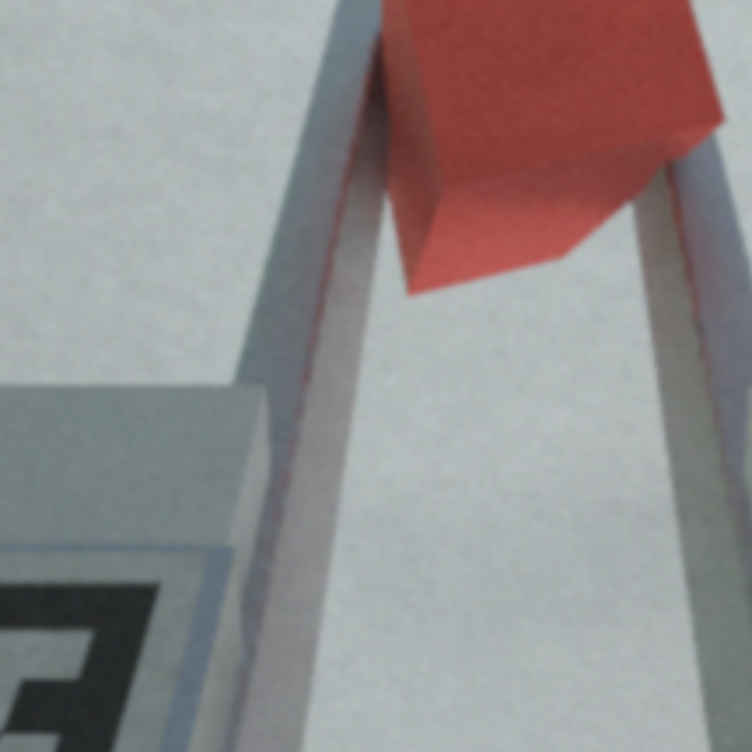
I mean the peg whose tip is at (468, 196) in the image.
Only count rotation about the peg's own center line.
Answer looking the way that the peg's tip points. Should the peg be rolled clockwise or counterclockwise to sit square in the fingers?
clockwise
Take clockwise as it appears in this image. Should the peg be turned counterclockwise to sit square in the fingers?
no
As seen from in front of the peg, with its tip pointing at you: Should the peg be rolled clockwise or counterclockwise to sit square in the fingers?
counterclockwise
